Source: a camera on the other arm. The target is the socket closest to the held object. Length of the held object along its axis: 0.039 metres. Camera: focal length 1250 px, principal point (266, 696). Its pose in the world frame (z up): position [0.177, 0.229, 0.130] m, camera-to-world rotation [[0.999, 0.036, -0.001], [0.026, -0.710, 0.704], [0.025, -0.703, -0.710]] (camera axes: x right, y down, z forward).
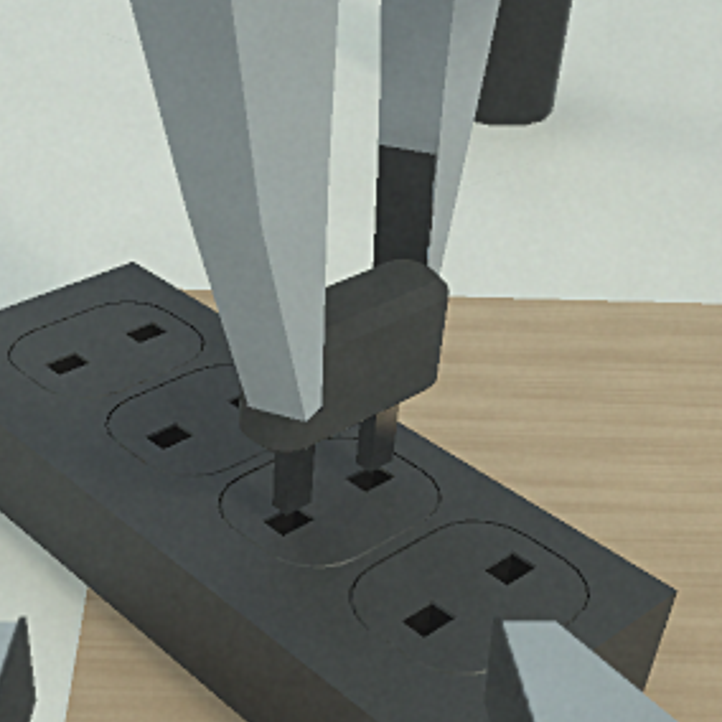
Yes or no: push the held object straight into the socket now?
Yes. It's lined up and straight, so guide it straight in.

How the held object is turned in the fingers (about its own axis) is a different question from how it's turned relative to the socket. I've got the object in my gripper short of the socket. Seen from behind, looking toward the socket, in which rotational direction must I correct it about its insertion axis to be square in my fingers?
Counter-clockwise

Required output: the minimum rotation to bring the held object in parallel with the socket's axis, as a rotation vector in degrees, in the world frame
[0, 0, 0]

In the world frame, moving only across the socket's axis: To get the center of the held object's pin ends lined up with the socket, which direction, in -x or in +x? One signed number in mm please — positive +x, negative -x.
-0.4

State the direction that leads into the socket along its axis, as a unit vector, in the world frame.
[0.00, 0.00, -1.00]

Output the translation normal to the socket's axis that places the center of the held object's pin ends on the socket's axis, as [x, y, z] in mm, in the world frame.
[-0.4, 0.5, 0.0]

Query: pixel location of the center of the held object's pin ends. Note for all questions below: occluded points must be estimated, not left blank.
(333, 484)

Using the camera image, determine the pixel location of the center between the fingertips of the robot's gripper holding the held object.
(349, 349)

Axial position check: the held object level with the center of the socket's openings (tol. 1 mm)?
No

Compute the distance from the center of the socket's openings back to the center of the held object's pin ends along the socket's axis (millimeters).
3.6 mm

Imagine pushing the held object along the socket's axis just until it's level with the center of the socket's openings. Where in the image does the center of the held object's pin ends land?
(332, 499)

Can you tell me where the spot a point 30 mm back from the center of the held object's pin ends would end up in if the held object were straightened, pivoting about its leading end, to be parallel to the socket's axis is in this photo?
(344, 344)
